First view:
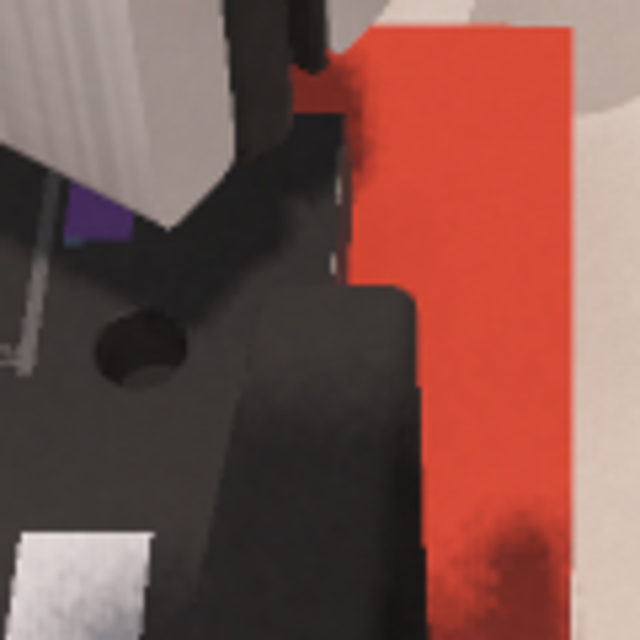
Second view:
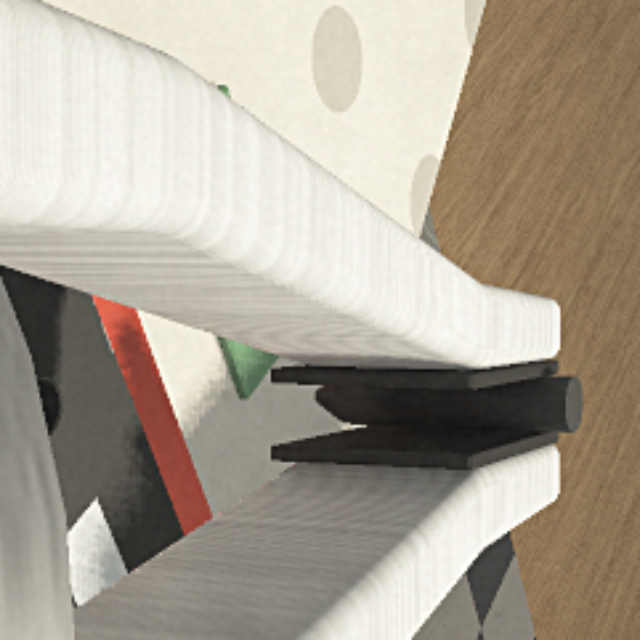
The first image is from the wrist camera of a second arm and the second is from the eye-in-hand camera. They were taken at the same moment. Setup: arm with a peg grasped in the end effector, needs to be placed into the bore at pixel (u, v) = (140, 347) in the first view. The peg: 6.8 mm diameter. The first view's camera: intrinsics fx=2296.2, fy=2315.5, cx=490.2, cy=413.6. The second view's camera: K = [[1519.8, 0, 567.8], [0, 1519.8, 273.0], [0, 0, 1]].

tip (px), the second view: [317, 395]
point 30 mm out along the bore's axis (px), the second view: [250, 426]
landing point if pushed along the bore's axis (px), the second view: [107, 379]
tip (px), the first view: [246, 154]

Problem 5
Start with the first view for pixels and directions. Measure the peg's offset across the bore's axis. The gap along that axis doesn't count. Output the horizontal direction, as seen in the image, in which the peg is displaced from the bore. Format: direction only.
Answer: right

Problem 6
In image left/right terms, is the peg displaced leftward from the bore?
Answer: No
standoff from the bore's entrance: 0.032 m
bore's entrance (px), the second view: [42, 408]
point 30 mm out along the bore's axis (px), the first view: [79, 113]

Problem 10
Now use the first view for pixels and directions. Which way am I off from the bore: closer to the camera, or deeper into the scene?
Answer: Closer to the camera.

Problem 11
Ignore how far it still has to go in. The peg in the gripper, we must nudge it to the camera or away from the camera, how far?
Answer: Away from the camera, 8 mm.
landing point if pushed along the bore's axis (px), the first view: [288, 400]
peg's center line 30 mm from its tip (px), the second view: [541, 403]
